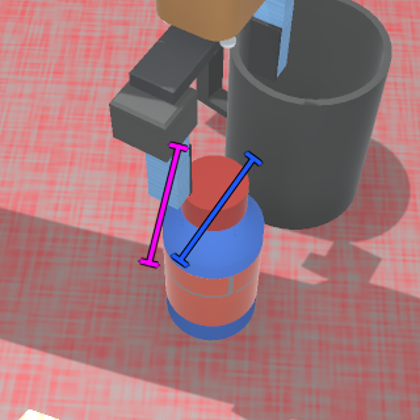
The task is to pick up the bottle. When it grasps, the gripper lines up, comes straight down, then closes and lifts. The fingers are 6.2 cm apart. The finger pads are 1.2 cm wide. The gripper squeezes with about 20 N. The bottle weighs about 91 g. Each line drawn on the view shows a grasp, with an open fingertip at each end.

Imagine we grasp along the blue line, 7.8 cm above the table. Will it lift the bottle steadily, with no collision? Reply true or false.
true
